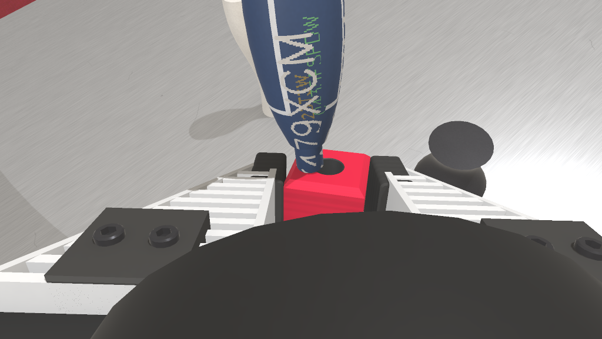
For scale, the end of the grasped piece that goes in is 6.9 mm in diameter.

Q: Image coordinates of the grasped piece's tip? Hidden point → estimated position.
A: [310, 165]
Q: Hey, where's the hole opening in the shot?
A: [328, 166]
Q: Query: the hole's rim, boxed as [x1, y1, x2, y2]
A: [313, 158, 343, 174]
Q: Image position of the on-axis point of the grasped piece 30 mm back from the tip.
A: [298, 50]
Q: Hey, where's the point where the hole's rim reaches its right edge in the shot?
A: [343, 166]
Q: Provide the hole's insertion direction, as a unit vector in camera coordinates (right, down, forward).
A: [0.00, 0.84, 0.54]
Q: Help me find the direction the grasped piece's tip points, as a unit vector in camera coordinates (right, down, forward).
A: [0.10, 0.78, 0.62]
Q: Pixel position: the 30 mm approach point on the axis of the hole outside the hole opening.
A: [334, 48]
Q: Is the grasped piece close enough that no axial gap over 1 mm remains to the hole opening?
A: yes
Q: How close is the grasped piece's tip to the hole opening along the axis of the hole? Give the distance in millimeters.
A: 0.6 mm
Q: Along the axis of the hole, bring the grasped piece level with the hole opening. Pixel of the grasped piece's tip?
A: [310, 167]
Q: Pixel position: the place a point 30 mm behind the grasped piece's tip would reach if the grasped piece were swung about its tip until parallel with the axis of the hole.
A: [312, 45]
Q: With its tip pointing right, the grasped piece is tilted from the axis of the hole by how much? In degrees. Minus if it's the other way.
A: 5
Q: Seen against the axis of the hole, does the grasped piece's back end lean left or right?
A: left
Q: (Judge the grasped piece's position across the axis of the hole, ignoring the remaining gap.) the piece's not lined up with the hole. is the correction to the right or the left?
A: to the right
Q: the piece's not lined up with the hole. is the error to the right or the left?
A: to the left
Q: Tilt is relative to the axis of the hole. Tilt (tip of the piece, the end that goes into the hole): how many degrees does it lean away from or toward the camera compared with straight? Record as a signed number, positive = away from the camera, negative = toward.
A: 6°
